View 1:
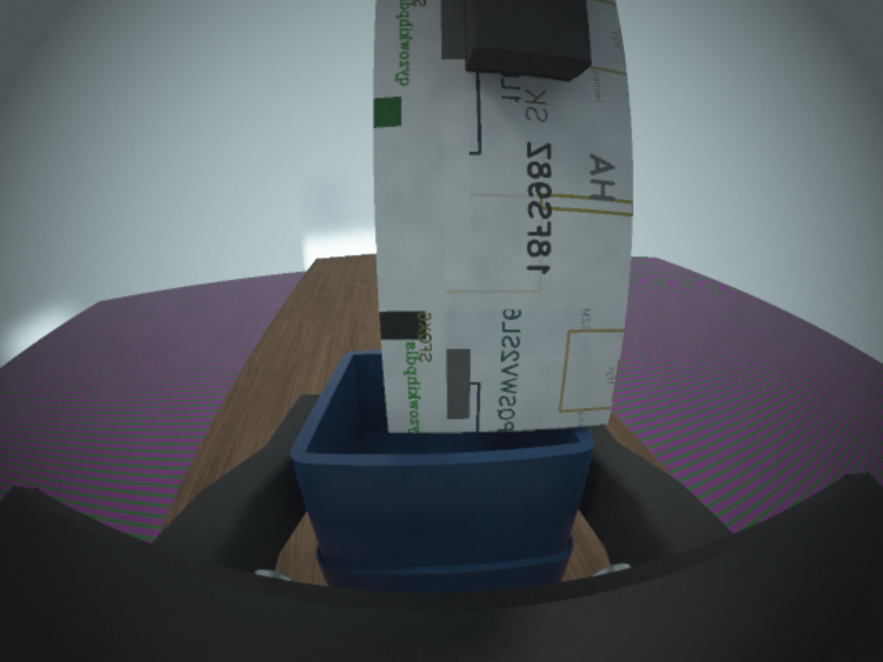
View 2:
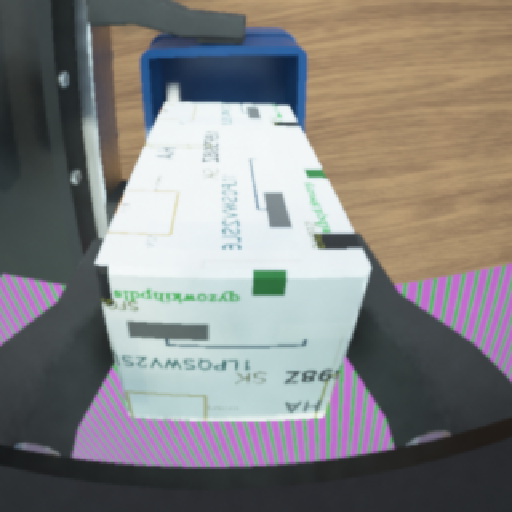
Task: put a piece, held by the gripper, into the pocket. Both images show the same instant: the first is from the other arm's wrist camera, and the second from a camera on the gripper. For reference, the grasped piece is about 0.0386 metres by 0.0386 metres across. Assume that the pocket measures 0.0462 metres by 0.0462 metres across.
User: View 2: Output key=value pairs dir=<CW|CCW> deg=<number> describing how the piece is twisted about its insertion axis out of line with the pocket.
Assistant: dir=CW deg=3

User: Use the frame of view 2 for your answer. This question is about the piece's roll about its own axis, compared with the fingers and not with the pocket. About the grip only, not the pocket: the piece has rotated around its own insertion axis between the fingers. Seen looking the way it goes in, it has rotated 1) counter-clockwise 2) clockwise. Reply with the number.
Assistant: 2

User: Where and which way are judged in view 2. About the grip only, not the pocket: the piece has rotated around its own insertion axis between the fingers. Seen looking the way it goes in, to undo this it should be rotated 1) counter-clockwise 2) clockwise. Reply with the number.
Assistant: 1

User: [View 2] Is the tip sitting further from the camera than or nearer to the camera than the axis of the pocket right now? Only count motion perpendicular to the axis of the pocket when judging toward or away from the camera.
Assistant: Further

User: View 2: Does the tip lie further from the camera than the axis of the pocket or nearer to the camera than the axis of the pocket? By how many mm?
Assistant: Further, 11.1 mm
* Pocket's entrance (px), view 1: [439, 389]
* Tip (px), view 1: [490, 385]
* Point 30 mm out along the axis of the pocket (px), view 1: [436, 247]
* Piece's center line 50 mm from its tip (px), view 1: [492, 143]
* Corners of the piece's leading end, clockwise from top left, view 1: [412, 356], [549, 353], [601, 425], [394, 433]
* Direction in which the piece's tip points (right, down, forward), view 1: [0.02, 0.96, 0.30]
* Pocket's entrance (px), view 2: [224, 127]
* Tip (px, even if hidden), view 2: [225, 159]
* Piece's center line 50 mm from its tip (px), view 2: [227, 248]
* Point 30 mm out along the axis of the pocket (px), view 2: [226, 165]
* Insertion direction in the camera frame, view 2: [-0.03, -0.40, 0.91]
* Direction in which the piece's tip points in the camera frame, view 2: [-0.03, -0.40, 0.91]
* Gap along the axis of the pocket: 0.5 mm
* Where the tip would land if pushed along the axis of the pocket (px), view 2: [225, 158]
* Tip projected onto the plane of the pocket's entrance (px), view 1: [490, 388]
